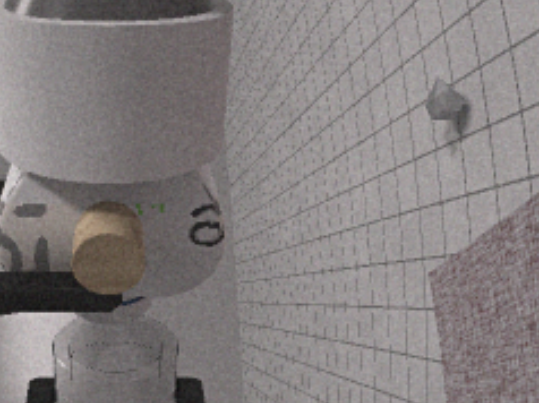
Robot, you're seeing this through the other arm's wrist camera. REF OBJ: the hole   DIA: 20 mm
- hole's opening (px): [115, 342]
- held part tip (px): [109, 299]
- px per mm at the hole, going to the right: 4.7

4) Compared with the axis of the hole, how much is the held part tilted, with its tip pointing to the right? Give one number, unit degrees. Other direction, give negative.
0

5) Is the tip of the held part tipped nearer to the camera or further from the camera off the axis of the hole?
further

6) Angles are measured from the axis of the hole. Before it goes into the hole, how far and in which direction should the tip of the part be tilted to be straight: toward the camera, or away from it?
6° toward the camera
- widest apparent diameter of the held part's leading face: 83 px
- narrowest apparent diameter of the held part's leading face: 49 px

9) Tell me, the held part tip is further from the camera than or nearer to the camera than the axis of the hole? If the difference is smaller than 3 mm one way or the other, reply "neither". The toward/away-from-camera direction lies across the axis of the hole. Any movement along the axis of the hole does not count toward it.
neither

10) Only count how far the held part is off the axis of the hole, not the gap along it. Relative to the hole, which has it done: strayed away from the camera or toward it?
away
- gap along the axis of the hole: 10.0 mm
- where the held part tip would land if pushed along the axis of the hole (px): [110, 339]

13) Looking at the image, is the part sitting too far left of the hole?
Yes

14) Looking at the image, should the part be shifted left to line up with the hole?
No
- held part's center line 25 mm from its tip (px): [109, 191]
